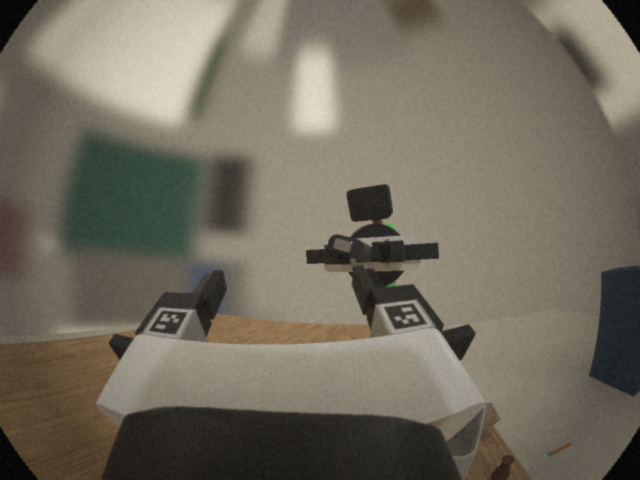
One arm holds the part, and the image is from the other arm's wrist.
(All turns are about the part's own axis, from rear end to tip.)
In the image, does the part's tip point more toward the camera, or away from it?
toward
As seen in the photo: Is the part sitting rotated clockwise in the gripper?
yes
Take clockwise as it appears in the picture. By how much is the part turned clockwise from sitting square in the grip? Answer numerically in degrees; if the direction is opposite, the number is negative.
17.4
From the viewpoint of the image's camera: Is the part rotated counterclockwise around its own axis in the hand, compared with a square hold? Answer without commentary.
no
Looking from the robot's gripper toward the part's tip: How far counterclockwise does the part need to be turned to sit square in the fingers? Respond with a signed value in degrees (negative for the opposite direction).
-17.4
